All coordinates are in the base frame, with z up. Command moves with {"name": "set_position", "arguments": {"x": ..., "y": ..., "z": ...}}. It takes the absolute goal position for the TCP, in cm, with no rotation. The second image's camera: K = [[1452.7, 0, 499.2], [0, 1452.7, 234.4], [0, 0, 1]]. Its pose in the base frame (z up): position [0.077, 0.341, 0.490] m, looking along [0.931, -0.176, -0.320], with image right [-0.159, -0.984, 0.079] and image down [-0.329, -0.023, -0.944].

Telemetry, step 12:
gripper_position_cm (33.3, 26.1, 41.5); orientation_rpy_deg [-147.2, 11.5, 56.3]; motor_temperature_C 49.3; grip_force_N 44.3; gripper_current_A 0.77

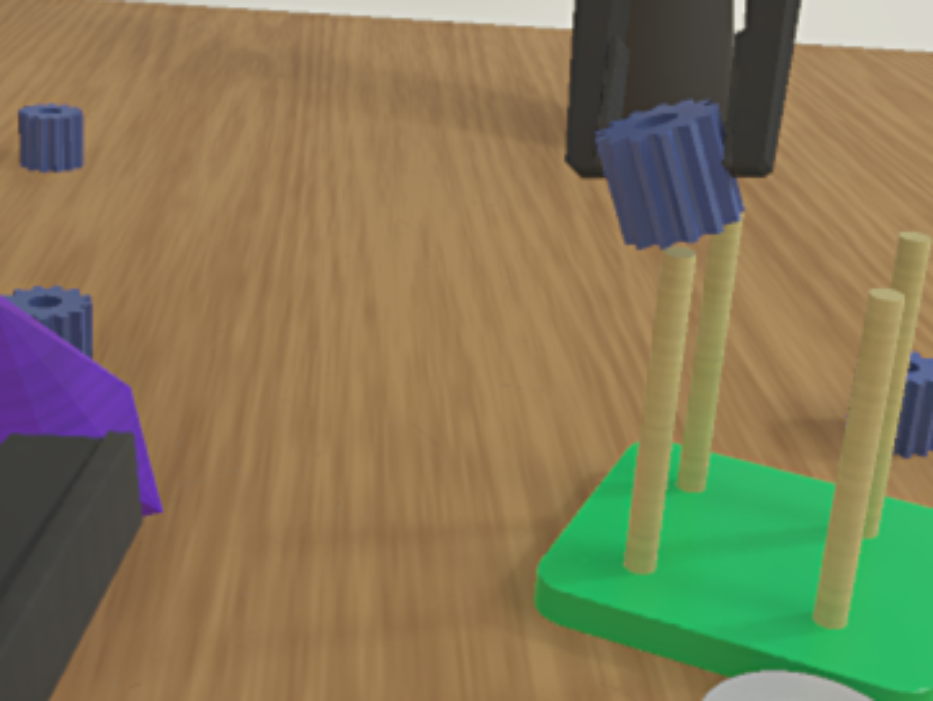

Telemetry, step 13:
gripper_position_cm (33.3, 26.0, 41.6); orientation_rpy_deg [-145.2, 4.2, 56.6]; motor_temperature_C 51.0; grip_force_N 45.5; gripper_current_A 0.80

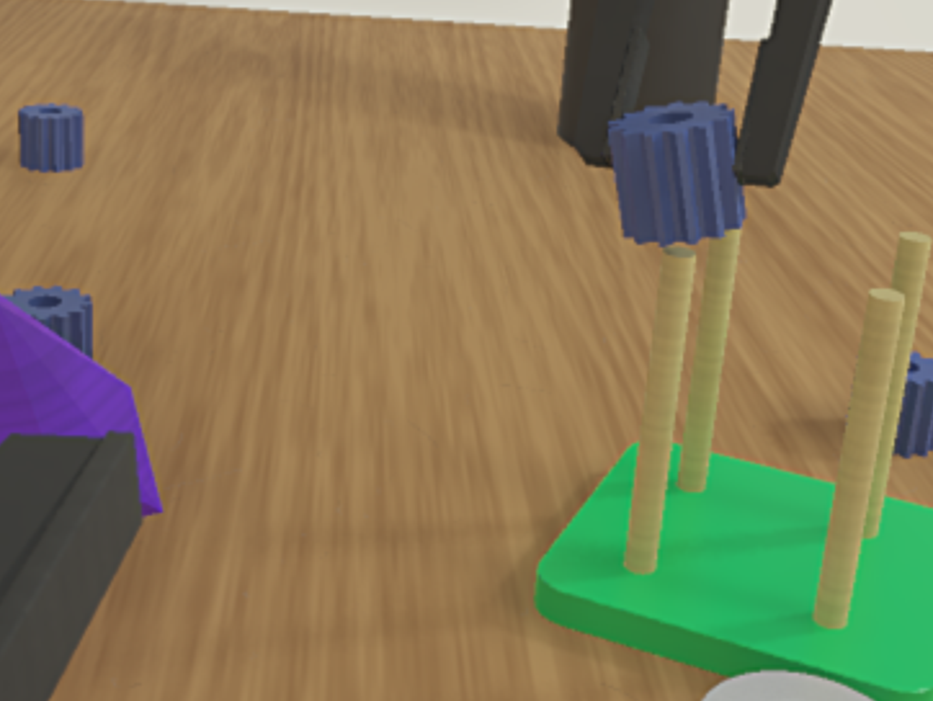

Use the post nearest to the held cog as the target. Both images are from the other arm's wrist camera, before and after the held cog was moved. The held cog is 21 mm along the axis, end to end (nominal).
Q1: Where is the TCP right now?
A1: (33.3, 26.0, 41.6)
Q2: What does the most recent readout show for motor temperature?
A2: 51.0 C
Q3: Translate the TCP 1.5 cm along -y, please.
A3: {"name": "set_position", "arguments": {"x": 33.3, "y": 24.5, "z": 41.6}}
